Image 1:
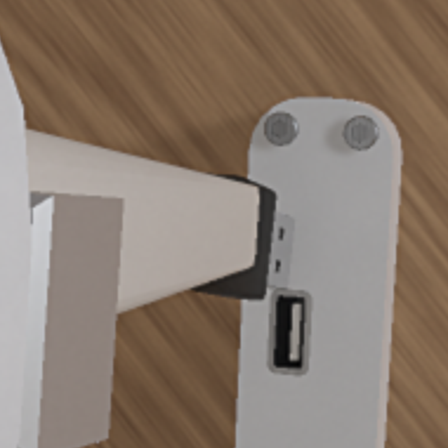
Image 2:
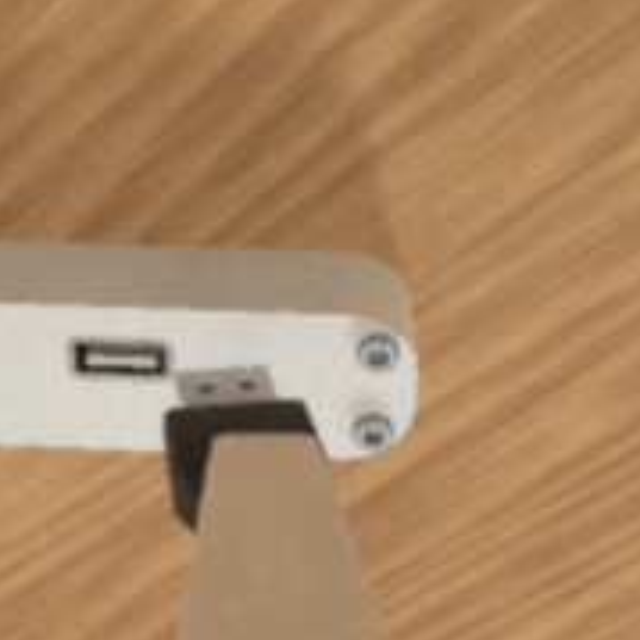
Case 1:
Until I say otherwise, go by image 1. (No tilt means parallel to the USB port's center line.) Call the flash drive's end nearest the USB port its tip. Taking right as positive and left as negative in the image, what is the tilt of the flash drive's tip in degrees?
11°
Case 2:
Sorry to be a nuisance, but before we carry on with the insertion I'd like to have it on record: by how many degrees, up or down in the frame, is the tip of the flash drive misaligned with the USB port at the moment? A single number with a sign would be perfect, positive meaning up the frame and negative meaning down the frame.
-12°
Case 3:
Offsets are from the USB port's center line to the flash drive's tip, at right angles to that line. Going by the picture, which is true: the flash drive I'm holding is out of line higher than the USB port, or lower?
higher
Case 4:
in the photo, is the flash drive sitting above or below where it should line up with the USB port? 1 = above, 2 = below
1
